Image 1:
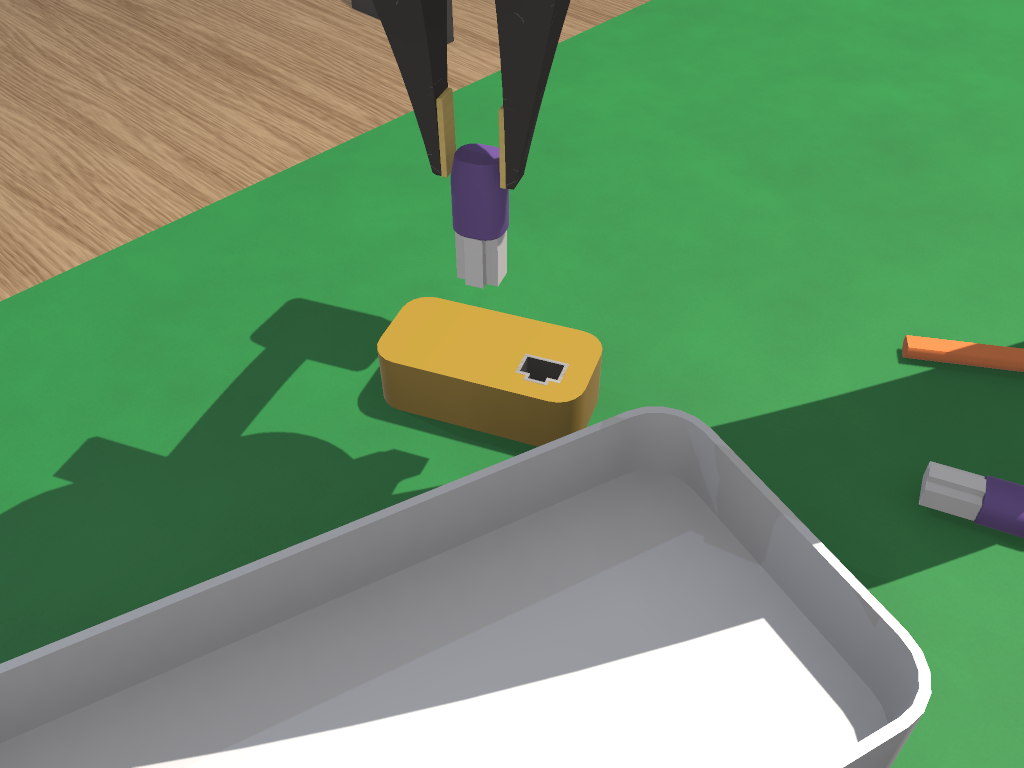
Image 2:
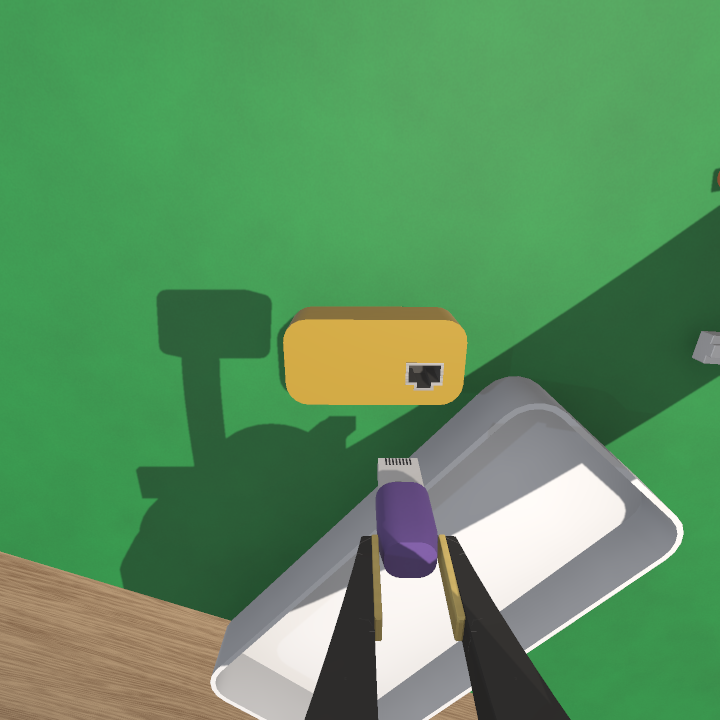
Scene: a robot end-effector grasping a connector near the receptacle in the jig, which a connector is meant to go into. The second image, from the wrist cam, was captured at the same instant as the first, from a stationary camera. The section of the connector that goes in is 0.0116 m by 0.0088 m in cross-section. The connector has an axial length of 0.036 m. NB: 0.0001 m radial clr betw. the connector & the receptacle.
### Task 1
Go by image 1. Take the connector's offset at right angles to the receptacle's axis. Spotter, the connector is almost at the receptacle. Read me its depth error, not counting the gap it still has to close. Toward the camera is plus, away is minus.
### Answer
+8 mm
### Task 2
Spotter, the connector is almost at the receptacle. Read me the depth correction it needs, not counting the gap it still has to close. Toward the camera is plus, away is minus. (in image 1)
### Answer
-8 mm
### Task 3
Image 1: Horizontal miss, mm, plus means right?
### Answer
-17 mm
